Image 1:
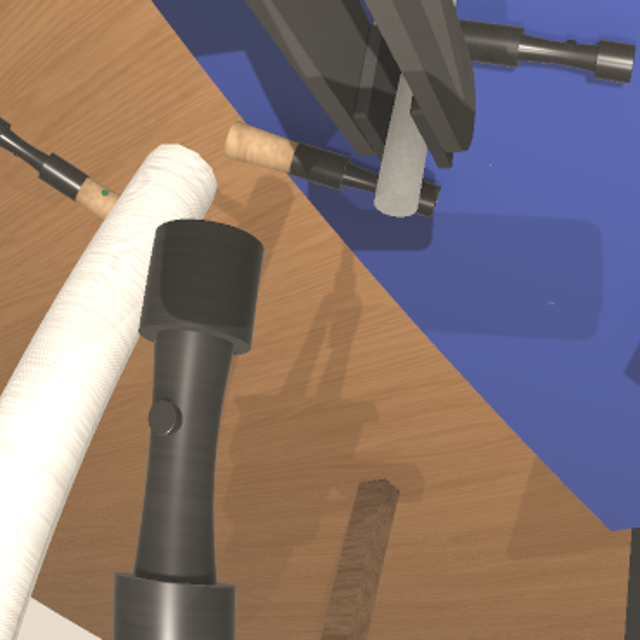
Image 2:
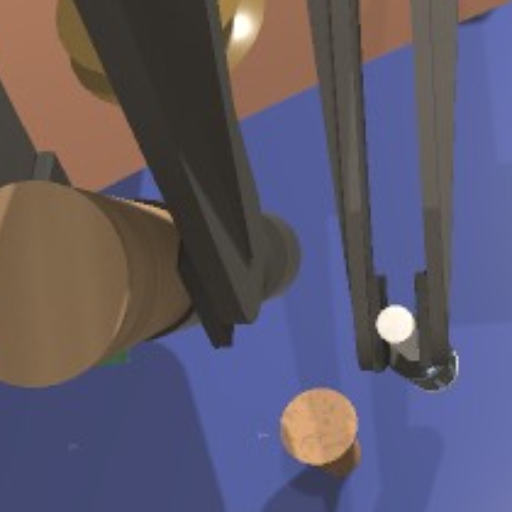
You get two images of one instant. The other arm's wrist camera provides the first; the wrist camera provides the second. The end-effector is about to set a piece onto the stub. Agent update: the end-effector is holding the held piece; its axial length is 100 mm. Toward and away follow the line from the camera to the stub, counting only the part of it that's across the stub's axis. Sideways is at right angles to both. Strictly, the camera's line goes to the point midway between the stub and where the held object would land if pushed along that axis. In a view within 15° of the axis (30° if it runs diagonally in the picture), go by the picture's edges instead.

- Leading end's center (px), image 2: [255, 256]
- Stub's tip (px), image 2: [395, 324]
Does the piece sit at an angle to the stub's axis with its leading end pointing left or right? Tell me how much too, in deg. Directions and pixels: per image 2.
0°
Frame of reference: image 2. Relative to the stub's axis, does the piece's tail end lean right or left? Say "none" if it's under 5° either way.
none
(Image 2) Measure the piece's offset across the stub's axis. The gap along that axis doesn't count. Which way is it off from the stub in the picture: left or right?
Left
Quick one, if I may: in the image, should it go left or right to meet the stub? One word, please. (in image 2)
right
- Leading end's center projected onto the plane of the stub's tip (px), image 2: [269, 266]
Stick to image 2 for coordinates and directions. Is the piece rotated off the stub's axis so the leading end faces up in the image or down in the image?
Up
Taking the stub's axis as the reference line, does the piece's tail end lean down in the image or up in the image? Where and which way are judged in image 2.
Down
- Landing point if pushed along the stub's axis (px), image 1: [231, 164]
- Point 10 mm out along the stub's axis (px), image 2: [390, 318]
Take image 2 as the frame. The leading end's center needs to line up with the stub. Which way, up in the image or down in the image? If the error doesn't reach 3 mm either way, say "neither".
Down
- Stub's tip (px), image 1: [395, 205]
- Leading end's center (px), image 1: [210, 239]
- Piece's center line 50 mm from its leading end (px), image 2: [179, 265]
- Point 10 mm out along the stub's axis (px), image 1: [385, 266]
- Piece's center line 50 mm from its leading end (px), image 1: [174, 630]
